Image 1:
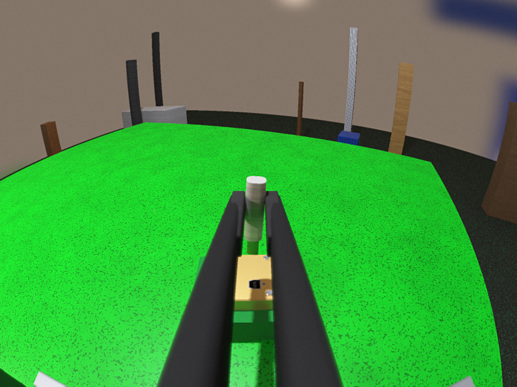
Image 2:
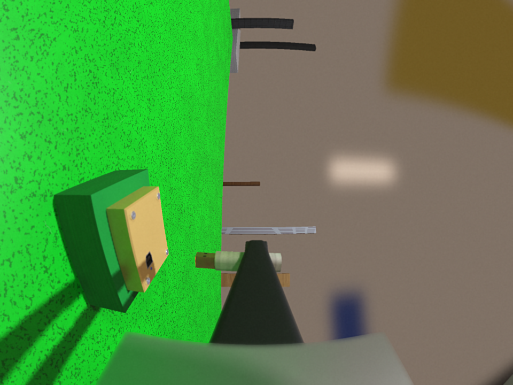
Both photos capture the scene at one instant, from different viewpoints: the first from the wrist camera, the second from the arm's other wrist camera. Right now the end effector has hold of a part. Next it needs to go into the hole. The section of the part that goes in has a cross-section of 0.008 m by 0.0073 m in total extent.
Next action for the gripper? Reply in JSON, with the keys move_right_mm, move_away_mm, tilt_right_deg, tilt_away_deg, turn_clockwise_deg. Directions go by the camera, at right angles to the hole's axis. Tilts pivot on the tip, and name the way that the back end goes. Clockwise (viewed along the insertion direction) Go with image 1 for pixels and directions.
{"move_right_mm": 1.1, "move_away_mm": -2.7, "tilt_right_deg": -3, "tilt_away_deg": -2, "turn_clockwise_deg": -2}
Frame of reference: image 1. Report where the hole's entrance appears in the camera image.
[254, 284]
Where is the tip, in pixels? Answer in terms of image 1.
[252, 251]
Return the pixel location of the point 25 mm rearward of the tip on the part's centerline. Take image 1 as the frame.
[254, 219]
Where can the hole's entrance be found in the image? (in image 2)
[148, 259]
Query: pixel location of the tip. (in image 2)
[196, 259]
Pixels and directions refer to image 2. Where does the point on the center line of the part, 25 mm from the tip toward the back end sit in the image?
[236, 261]
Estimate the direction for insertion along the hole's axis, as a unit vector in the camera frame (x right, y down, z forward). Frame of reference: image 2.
[-1.00, 0.00, 0.00]
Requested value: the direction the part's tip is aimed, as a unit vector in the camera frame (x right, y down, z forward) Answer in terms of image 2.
[-1.00, -0.04, -0.05]
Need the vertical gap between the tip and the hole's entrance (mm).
31.5
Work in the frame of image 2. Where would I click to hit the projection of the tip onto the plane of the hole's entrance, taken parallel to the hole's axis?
[150, 256]
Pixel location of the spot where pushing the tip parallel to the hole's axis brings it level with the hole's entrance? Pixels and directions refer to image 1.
[253, 281]
